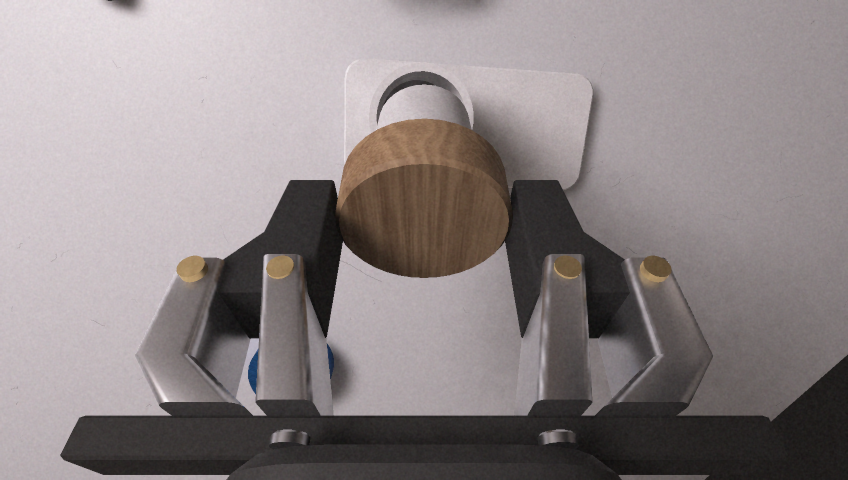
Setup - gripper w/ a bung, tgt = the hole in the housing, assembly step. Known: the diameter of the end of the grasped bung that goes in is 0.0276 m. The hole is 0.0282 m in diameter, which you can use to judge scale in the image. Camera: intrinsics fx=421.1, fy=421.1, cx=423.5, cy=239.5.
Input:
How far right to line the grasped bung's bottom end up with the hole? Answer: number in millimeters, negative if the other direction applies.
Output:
0

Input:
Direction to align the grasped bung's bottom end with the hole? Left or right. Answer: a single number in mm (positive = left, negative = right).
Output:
0

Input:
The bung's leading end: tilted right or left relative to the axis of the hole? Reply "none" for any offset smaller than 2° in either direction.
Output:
Right

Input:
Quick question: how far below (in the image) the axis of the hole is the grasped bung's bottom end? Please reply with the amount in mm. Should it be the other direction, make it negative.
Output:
+2

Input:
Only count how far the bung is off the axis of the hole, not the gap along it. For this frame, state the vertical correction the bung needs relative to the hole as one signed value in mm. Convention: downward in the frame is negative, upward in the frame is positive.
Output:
+2 mm

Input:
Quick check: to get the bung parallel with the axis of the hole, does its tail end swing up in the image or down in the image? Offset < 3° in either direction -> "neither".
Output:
Up
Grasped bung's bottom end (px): (424, 126)
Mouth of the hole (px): (421, 119)
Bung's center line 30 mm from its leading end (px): (424, 203)
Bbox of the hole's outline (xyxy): [376, 71, 466, 164]
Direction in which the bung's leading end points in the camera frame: [0.00, -0.76, 0.64]
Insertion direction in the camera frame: [-0.05, -0.29, 0.96]

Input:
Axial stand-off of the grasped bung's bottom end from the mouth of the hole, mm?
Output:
Hard to tell when looking along the axis: roughly 8 to 23 mm. A side view would settle it.
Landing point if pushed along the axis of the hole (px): (421, 124)
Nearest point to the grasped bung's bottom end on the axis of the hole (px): (424, 120)
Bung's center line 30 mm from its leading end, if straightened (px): (431, 131)
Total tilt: 33°
